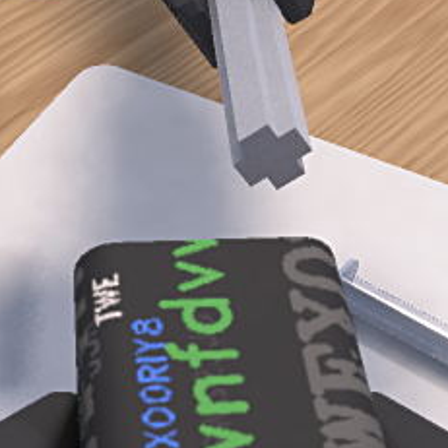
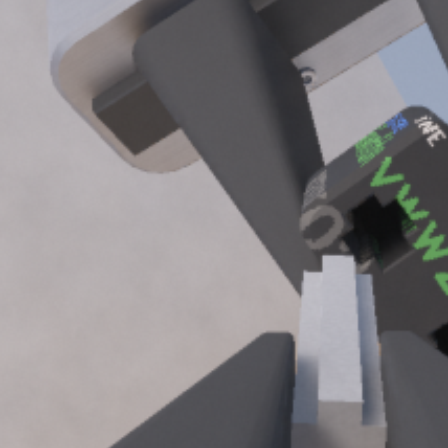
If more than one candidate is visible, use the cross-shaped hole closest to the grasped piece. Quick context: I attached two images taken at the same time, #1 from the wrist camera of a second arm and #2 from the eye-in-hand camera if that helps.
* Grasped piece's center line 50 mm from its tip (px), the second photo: (338,436)

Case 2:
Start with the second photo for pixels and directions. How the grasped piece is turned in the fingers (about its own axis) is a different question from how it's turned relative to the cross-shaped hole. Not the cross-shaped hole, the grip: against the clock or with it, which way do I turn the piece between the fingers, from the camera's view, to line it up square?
against

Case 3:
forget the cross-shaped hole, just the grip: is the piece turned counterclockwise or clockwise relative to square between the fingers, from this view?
clockwise
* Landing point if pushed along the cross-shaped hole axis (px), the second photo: (336,258)

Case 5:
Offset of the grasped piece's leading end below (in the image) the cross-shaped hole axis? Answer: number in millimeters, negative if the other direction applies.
4

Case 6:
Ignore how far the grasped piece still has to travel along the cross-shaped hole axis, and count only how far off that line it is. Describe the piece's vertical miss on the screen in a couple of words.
Too far down
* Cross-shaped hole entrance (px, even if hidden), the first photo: (235,291)
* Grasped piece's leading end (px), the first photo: (272,157)
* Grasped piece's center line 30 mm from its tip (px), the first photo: (248,32)
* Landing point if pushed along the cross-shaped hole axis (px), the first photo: (303,285)

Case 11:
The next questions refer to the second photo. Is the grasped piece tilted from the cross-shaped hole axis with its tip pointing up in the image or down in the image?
Up

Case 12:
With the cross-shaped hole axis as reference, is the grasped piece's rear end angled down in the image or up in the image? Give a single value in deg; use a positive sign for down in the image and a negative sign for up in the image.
5.2
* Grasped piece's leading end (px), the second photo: (336,287)
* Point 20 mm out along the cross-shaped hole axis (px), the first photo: (213,174)
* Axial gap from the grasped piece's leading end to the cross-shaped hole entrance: 22 mm
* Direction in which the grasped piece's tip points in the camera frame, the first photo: [0.08, 0.76, -0.64]

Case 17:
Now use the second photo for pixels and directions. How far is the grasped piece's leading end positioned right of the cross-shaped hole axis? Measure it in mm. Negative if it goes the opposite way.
-7

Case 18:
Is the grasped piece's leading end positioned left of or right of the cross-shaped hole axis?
Left
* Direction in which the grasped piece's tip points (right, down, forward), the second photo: [0.00, -0.37, 0.93]
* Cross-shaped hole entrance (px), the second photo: (378,232)

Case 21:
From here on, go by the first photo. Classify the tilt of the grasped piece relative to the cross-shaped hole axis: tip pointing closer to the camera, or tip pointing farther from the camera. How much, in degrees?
Closer, 4.9°
